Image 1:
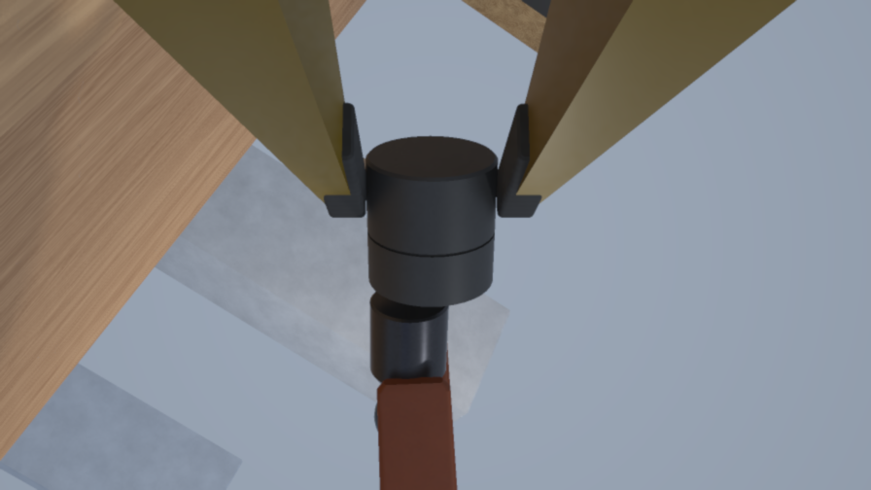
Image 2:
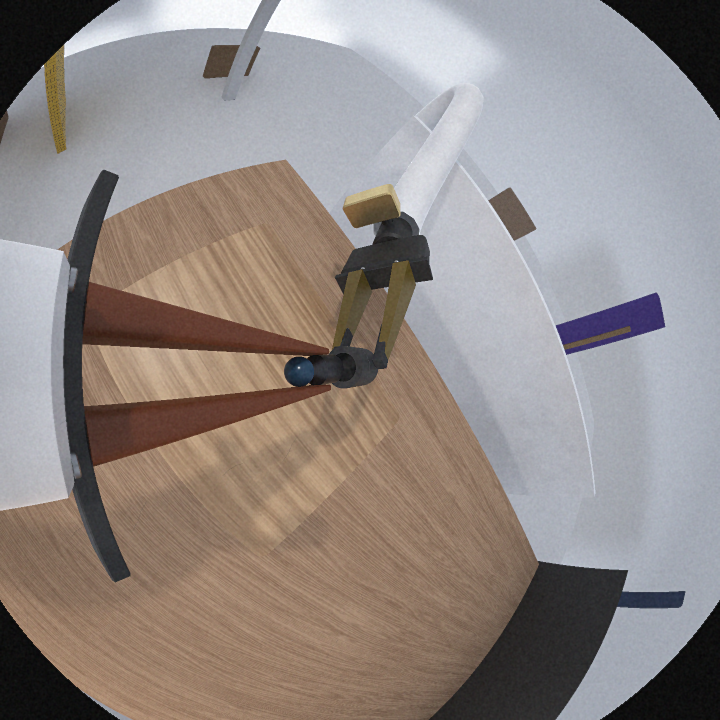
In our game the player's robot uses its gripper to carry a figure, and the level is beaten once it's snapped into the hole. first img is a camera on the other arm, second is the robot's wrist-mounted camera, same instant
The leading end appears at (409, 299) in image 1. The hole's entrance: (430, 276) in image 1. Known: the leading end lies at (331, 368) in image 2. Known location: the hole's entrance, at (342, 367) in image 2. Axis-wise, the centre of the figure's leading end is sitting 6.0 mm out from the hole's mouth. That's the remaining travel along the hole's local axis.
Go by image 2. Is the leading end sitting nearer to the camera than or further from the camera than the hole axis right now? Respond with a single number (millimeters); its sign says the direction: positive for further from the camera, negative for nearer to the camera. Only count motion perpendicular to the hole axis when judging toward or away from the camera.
5

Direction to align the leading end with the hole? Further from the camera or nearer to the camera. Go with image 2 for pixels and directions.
nearer

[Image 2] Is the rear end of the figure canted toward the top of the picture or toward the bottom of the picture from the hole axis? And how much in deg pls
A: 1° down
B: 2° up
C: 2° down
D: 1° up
C

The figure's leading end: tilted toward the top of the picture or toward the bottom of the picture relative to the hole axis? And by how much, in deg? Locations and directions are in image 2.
up, 2°

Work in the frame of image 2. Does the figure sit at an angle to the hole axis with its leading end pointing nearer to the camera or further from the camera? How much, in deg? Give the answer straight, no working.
nearer, 1°

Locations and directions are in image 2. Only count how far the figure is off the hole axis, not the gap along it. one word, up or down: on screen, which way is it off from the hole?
down

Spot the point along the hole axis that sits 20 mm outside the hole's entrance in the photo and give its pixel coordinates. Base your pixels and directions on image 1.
(430, 355)

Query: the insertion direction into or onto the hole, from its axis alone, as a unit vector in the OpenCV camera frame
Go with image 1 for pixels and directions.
[0.01, -0.90, -0.43]

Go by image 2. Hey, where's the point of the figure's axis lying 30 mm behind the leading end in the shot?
(300, 371)

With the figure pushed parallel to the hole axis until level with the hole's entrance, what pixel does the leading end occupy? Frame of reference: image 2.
(336, 368)

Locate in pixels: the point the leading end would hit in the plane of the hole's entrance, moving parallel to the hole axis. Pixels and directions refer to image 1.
(409, 275)
